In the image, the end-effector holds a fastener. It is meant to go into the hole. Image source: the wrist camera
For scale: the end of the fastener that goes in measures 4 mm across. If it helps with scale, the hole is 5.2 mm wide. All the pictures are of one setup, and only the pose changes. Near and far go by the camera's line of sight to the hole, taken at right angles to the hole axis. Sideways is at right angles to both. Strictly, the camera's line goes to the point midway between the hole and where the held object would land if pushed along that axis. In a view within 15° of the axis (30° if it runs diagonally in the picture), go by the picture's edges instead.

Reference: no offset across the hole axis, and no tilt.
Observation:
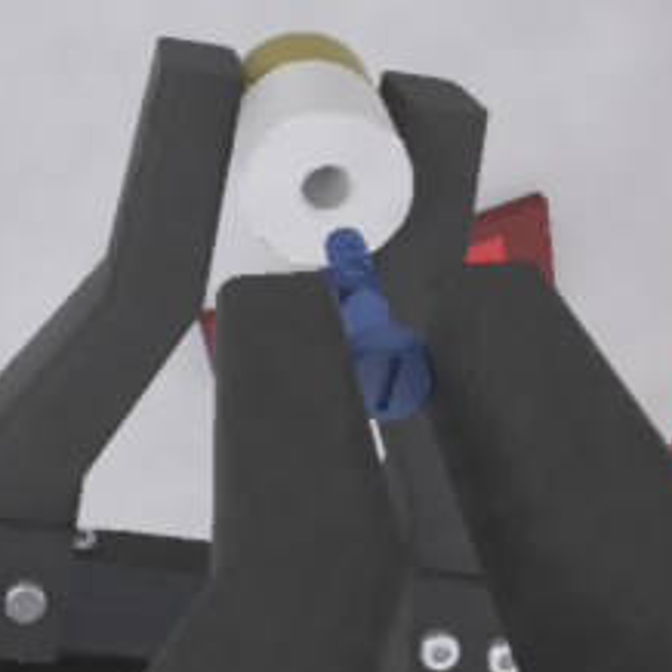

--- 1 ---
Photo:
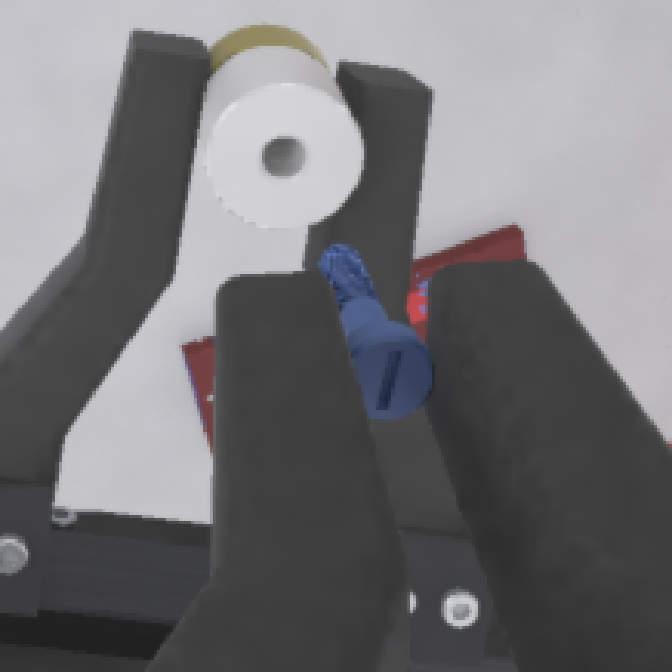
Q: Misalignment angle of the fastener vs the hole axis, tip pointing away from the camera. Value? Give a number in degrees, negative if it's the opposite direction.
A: 2.7

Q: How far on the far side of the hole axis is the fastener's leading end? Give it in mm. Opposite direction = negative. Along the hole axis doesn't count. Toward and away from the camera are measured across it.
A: 1

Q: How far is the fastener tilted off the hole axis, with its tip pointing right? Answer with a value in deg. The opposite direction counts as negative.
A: -1.5

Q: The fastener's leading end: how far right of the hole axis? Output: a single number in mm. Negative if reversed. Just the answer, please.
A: 2
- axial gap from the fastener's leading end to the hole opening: 22 mm

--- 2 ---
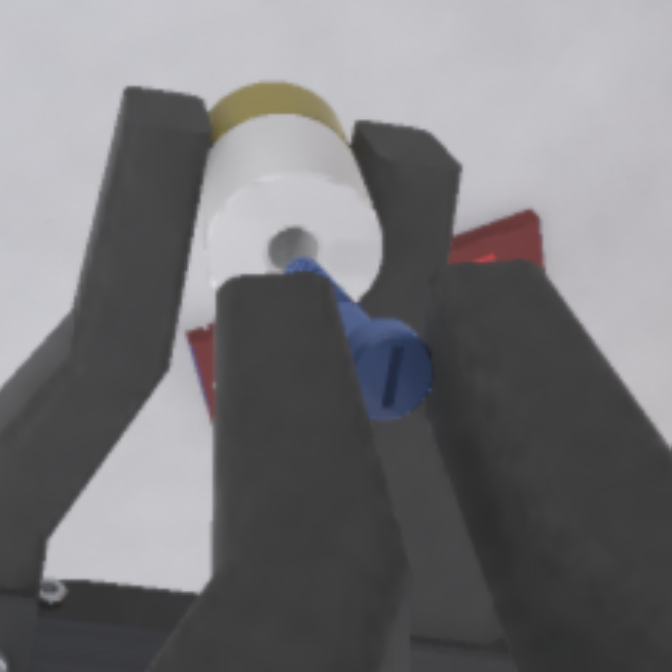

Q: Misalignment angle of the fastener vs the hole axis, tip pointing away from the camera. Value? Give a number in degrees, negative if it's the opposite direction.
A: 6.7

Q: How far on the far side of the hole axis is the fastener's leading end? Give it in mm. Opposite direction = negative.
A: -1

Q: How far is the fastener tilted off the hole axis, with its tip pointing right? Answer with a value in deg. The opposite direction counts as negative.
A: -13.9

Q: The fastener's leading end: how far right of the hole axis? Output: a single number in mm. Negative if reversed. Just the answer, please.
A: 0
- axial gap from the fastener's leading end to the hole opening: 6 mm

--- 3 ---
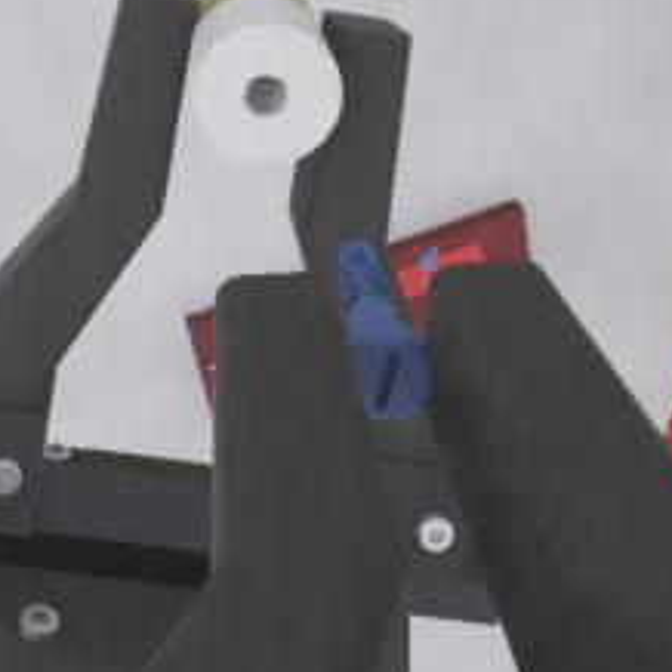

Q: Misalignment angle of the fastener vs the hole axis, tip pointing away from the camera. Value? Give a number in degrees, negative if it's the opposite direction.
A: 3.2

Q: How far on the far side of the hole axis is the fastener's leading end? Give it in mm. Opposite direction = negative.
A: 6

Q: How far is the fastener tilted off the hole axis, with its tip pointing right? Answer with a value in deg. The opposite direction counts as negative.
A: 3.0

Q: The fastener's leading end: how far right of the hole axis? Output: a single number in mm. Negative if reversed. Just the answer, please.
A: 4
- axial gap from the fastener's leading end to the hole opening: 30 mm

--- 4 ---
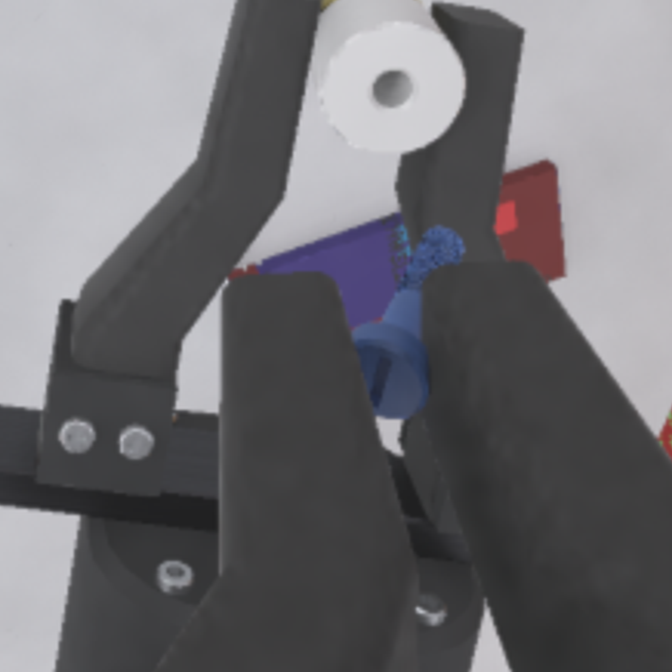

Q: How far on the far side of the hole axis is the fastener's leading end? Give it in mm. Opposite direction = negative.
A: -3

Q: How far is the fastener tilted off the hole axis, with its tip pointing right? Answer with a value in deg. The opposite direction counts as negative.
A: 25.6

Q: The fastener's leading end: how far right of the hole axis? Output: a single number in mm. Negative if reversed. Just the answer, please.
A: -2
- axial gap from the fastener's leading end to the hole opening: 39 mm

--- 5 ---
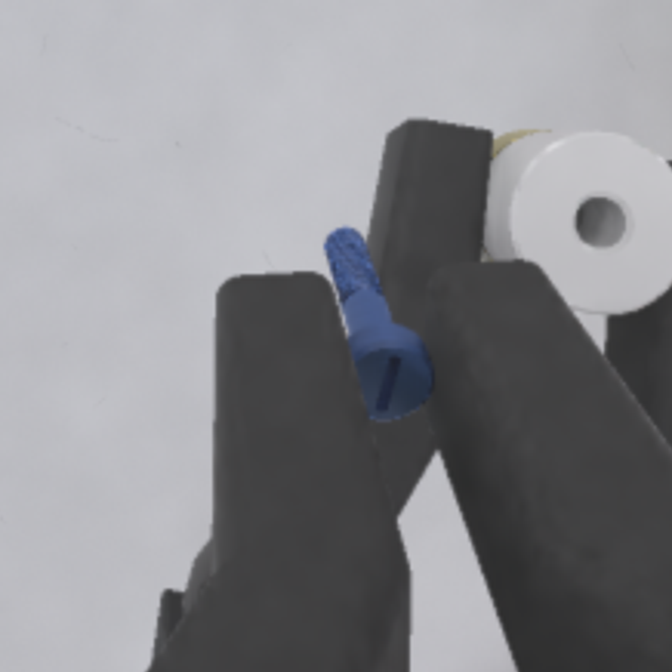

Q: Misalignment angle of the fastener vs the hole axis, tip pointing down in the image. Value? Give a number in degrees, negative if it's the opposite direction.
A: -24.8

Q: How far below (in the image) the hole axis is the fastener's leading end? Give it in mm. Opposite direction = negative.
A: 2

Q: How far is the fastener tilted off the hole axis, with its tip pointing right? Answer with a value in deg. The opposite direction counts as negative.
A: -1.6

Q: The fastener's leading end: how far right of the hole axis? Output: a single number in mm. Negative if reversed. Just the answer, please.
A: -27
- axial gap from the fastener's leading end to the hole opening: 5 mm
